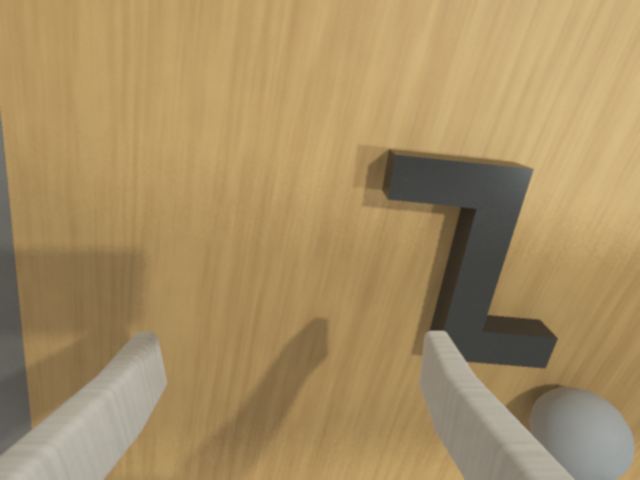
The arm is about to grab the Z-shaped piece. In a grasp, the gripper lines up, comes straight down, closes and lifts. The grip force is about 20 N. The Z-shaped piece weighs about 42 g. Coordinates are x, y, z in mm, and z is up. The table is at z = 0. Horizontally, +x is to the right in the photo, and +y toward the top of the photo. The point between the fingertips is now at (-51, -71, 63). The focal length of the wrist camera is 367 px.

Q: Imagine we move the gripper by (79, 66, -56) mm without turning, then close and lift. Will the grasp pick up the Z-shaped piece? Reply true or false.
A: false
